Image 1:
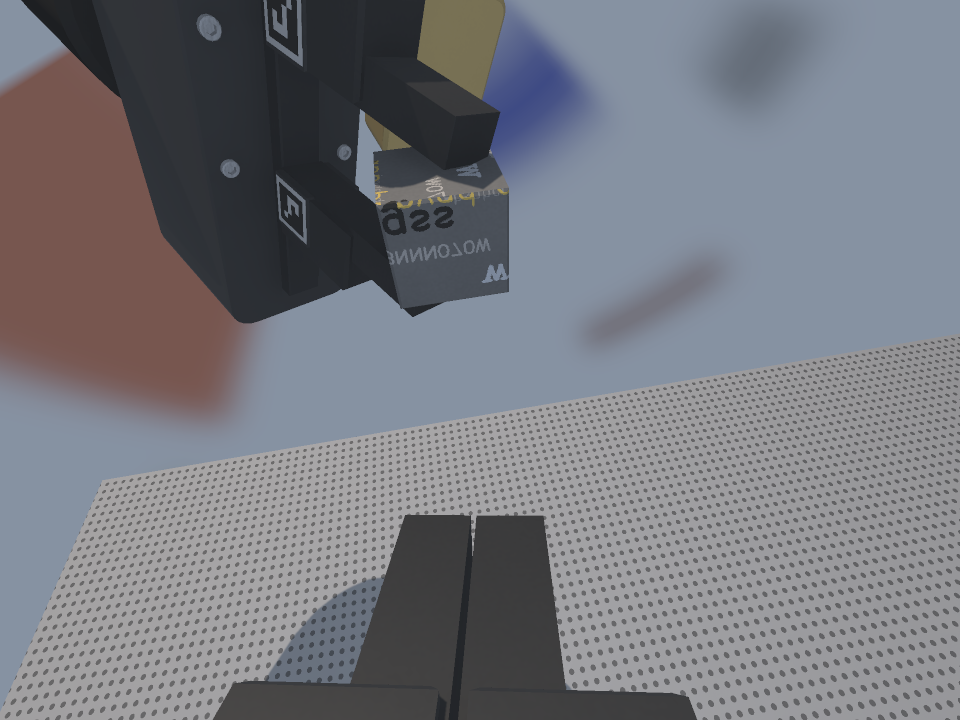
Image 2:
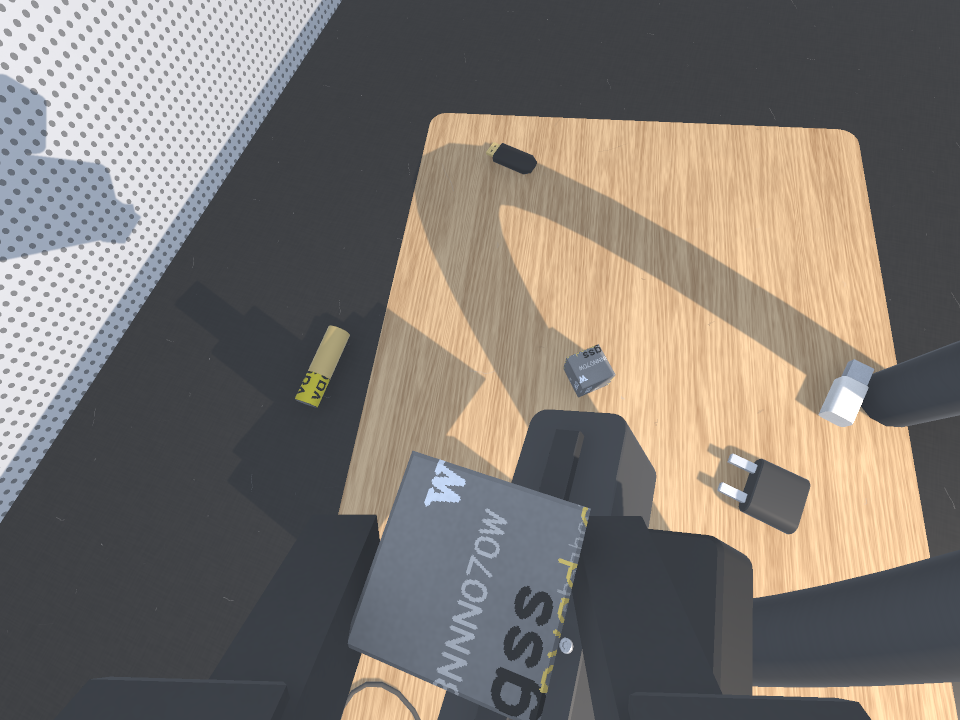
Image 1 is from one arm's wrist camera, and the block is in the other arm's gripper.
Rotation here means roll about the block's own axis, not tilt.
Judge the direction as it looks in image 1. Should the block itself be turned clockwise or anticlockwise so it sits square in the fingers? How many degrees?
18 degrees clockwise
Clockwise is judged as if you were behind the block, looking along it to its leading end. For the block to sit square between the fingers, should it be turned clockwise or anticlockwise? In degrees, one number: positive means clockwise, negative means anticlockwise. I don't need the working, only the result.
-18
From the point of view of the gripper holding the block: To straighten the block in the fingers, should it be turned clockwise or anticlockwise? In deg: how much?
18 degrees anticlockwise
